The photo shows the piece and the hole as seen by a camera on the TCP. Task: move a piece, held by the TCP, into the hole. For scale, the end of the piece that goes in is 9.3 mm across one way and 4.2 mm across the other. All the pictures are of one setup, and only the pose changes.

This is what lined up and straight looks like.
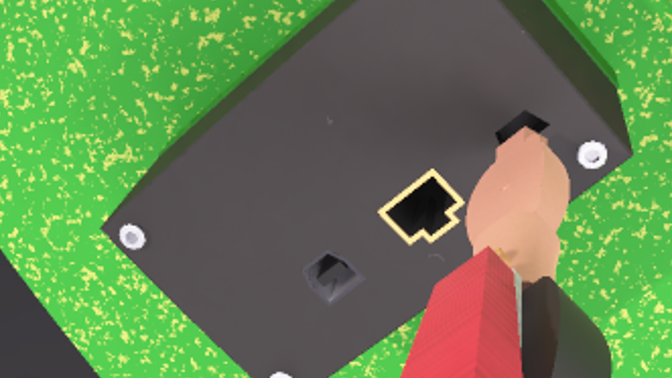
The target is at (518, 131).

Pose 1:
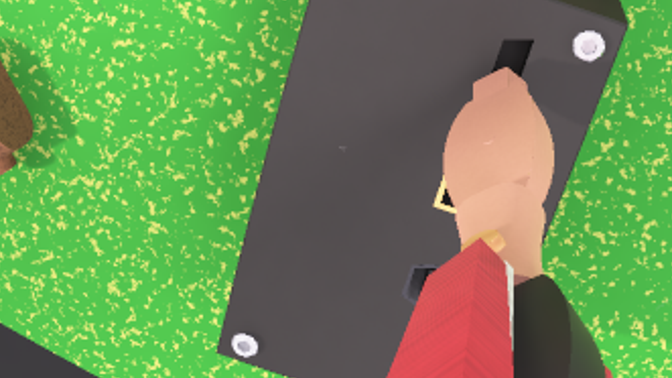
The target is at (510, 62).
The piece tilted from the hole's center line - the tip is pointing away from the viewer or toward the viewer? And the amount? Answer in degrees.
10° toward

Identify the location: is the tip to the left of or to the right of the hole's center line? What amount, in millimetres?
2 mm left

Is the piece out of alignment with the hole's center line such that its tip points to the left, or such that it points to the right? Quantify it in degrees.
3° left

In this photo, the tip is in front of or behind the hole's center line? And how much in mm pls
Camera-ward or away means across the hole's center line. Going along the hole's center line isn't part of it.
2 mm behind
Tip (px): (495, 83)
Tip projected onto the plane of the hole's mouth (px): (496, 74)

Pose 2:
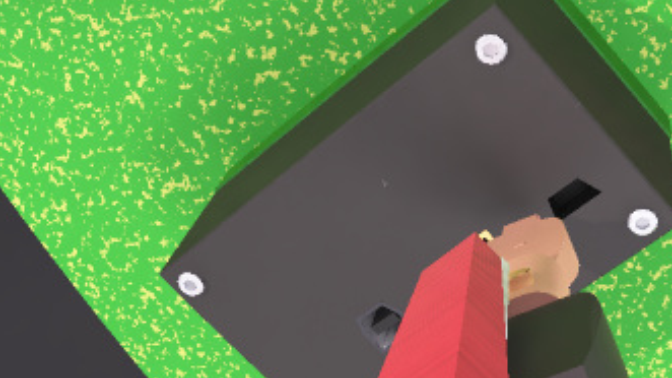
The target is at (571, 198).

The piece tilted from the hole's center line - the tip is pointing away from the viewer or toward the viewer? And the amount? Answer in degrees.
17° away

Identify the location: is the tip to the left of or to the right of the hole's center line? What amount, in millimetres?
8 mm left

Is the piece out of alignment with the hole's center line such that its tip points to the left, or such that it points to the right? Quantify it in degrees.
3° left

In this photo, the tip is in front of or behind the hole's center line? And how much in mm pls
4 mm behind
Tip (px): (524, 230)
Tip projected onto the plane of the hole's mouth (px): (526, 211)

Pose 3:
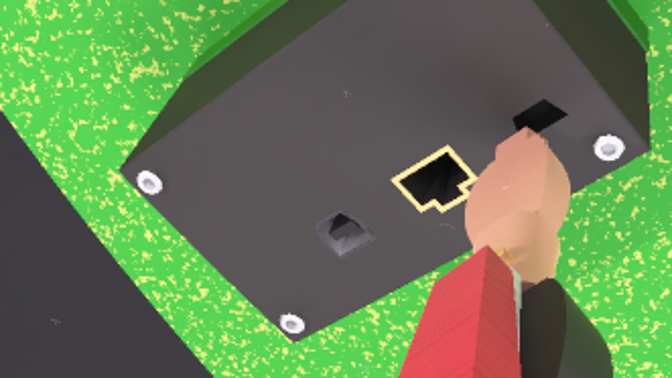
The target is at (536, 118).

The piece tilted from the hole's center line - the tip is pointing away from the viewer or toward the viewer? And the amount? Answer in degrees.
11° away

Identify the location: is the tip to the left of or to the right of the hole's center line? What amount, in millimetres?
2 mm left

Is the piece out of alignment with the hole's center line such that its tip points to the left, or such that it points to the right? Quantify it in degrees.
3° left

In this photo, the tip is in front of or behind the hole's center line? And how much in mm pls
3 mm behind
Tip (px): (518, 144)
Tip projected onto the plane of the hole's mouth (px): (521, 128)

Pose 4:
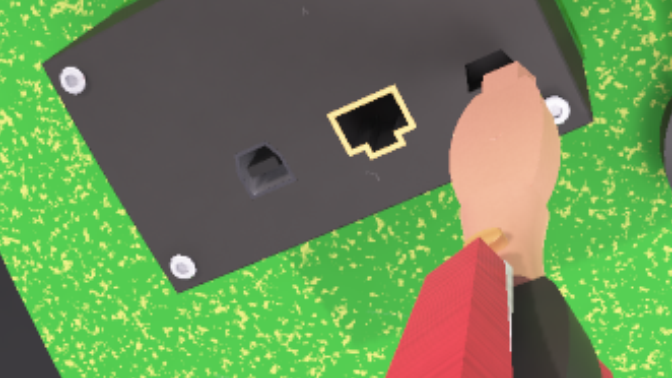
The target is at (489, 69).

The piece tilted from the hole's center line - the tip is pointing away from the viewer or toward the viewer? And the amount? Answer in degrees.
11° toward

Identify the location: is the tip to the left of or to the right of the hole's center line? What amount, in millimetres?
3 mm right

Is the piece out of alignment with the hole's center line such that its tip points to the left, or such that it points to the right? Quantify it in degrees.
1° left

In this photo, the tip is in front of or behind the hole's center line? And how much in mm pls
2 mm in front
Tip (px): (505, 77)
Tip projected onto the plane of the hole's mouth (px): (506, 61)
